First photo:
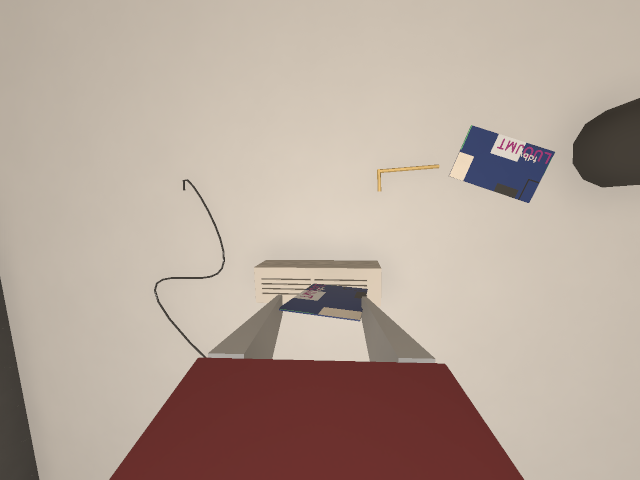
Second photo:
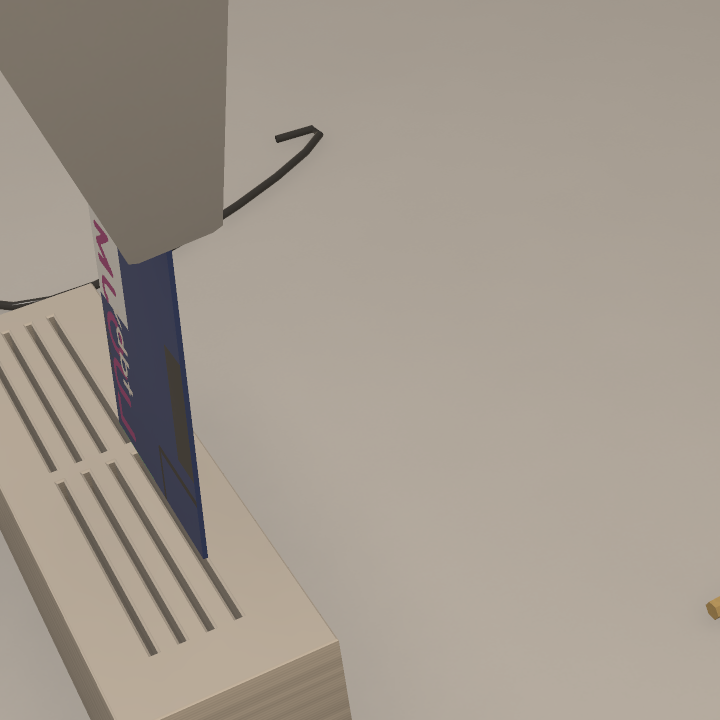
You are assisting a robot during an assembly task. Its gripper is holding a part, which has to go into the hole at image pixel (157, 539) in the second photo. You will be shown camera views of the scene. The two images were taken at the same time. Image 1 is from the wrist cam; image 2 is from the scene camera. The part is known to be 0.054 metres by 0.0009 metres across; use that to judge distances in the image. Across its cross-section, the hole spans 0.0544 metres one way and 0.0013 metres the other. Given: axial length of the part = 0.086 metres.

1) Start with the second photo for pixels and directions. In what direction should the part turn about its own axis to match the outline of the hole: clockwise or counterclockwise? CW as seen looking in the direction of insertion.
Counterclockwise

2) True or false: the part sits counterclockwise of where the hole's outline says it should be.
False.

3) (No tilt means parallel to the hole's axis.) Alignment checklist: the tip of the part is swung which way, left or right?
left

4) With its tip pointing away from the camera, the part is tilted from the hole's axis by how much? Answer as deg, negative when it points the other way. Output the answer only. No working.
-8
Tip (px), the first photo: x=339, y=286
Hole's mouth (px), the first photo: x=340, y=285
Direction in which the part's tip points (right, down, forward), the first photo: [0.25, -0.01, 0.97]
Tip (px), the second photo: x=160, y=486
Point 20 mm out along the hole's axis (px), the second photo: x=137, y=459
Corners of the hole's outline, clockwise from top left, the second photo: x=109, y=465, x=115, y=462, x=212, y=623, x=205, y=626
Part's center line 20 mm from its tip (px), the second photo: x=148, y=391
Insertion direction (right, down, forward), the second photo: [0.11, 0.80, 0.59]
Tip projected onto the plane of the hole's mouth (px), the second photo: x=172, y=533
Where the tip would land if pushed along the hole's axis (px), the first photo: x=340, y=282
